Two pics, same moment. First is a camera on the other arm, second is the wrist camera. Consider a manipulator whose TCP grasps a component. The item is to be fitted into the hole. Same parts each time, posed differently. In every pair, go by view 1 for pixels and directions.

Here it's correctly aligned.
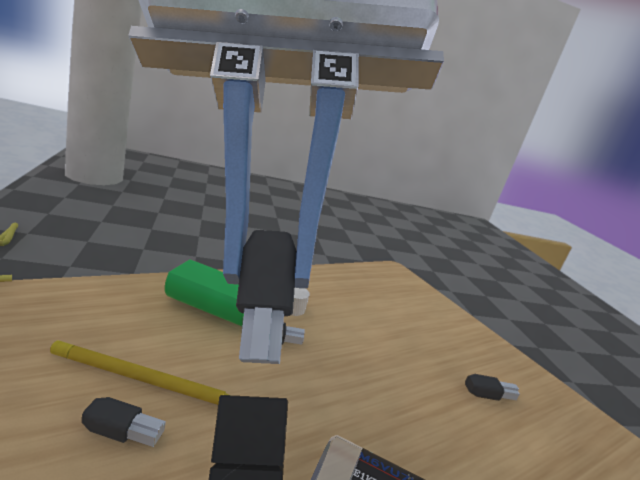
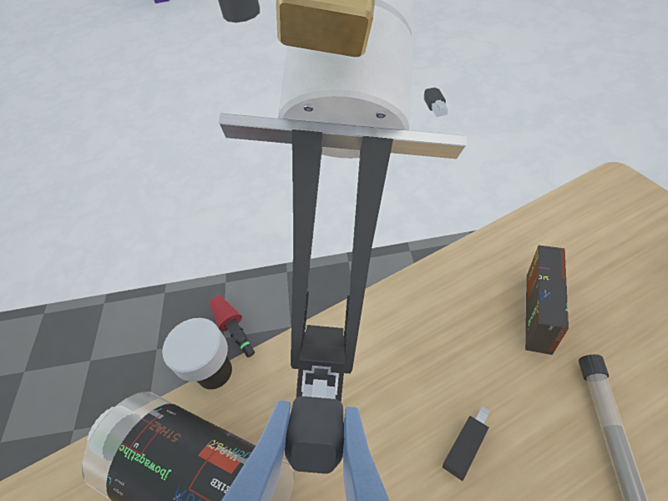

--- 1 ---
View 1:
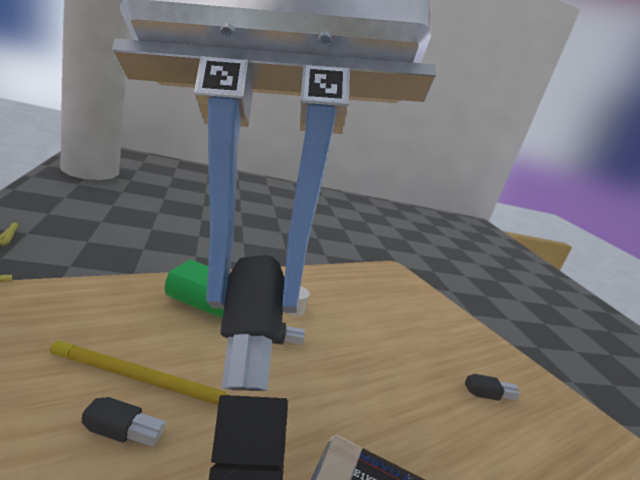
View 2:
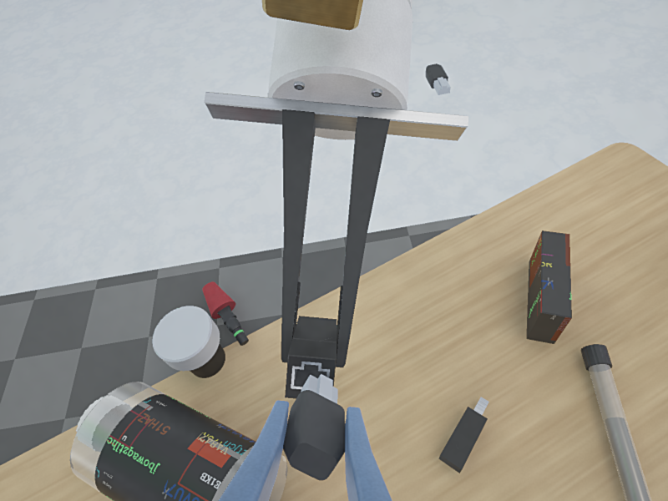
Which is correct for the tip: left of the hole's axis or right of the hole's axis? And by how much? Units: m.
Left, 0.0036 m
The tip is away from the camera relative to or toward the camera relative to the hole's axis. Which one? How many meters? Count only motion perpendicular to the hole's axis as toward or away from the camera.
Away, 0.0028 m
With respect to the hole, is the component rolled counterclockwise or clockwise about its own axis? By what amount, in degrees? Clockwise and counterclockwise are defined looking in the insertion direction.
Clockwise, 24.1 degrees
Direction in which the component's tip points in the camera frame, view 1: [-0.05, 0.91, -0.42]
